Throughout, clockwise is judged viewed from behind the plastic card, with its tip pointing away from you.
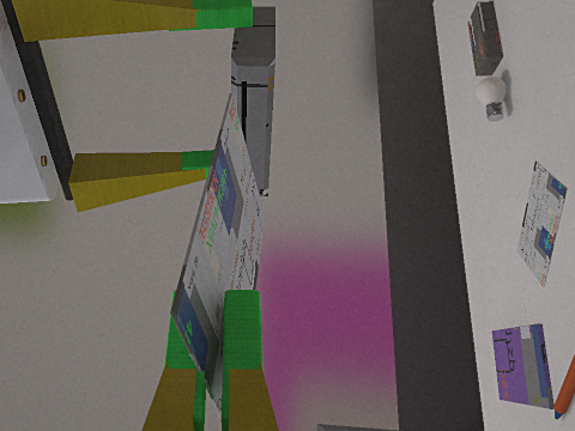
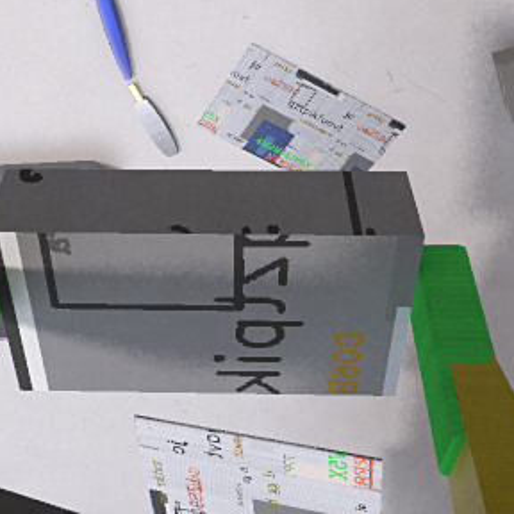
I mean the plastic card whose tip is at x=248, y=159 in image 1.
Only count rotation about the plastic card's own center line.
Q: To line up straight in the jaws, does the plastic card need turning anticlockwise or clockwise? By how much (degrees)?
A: 13 degrees clockwise
